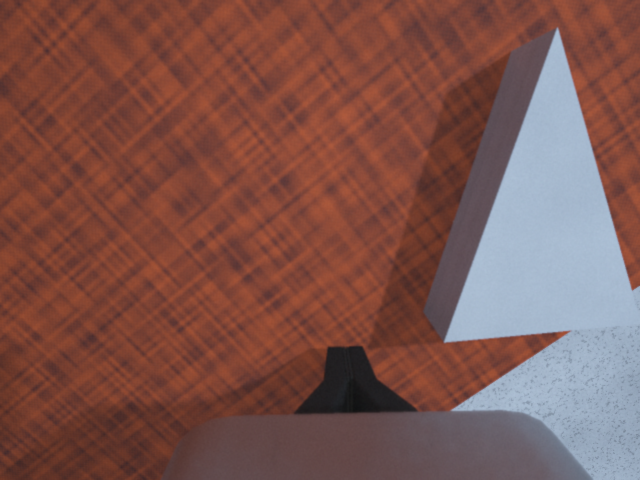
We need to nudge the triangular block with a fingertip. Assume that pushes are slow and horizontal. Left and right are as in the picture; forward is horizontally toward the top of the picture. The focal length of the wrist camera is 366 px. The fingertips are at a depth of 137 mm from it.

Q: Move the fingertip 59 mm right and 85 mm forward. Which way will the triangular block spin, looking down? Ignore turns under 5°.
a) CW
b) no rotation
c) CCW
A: a

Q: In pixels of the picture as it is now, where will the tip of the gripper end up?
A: [533, 133]

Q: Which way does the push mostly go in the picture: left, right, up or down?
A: up

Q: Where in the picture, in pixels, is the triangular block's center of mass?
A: [525, 235]

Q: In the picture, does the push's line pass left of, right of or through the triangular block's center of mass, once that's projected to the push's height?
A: Left of it

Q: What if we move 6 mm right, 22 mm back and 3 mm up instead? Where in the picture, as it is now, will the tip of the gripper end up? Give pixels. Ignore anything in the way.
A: [360, 425]

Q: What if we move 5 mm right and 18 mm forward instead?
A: [359, 324]

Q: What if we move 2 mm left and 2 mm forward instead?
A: [340, 366]
